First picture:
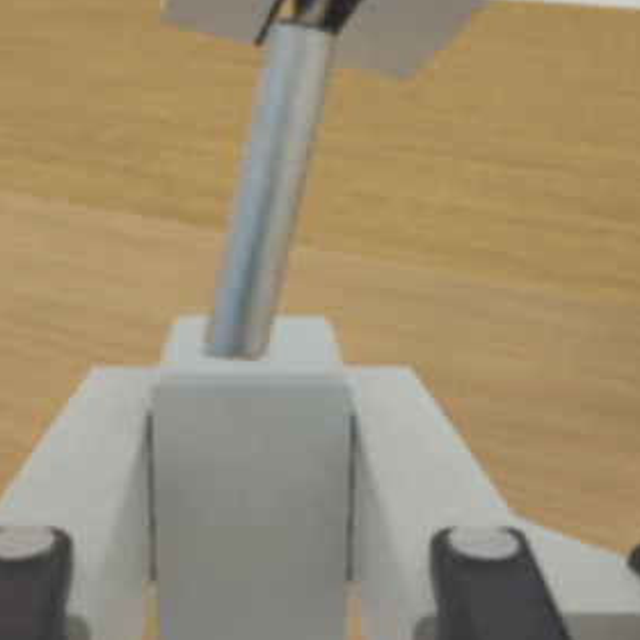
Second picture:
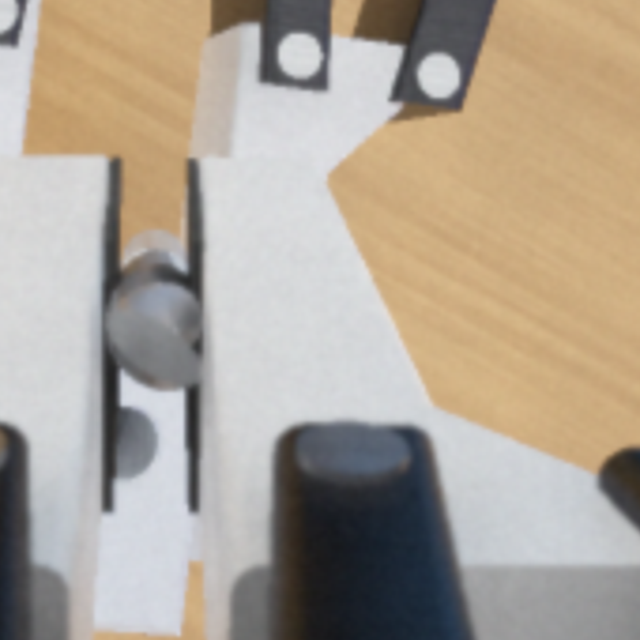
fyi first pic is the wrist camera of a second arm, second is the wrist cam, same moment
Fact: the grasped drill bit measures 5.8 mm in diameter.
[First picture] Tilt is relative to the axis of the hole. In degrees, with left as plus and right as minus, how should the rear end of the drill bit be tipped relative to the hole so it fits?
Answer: +12°
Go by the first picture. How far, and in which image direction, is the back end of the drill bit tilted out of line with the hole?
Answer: 12° to the right
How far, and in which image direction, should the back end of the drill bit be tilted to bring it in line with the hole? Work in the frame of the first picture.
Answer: 12° to the left
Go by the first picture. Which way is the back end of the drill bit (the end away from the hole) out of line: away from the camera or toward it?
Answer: Away from the camera
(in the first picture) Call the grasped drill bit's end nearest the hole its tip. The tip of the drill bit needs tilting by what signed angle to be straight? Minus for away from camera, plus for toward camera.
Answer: -2°
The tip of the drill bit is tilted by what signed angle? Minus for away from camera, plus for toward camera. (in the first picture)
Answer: +2°
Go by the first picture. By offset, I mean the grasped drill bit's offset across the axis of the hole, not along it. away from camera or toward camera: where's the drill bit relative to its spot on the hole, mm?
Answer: toward camera, 17 mm
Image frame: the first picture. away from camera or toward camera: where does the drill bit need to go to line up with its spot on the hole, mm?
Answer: away from camera, 17 mm
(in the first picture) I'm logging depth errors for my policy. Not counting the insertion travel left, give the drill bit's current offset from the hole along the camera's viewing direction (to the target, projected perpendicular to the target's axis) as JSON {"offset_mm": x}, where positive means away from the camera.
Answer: {"offset_mm": -17}
